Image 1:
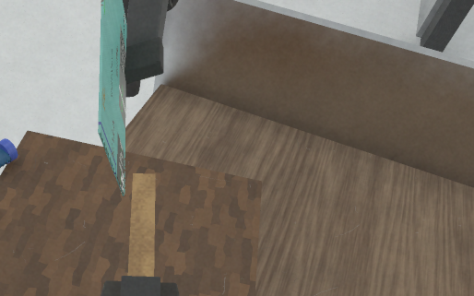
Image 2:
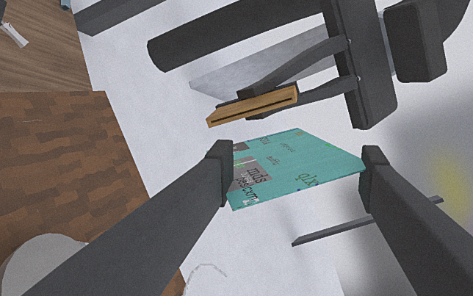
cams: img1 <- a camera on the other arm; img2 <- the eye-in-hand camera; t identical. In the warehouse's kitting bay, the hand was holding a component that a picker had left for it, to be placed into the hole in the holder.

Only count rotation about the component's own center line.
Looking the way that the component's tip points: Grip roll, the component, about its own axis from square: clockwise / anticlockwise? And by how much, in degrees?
Anticlockwise, 12.8 deg

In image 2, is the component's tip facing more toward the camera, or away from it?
Away

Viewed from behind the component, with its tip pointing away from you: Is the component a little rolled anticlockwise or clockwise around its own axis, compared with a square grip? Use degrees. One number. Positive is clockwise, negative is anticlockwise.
-12.8

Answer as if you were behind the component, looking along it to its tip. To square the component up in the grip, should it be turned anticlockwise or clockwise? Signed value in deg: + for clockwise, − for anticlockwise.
12.8
